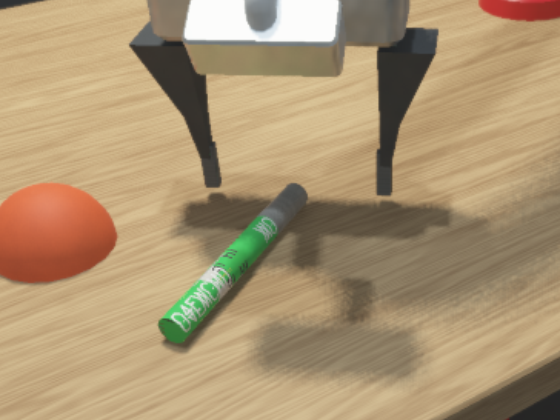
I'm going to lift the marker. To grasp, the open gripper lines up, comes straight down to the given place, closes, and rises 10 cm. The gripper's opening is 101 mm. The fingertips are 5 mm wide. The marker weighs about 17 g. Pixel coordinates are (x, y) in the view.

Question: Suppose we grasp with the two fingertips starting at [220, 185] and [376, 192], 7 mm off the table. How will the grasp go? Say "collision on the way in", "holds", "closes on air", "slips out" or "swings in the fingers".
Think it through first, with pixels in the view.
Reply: Way in: clear.
Between the pads: nothing. They close 4 mm to the side of it.
Answer: closes on air
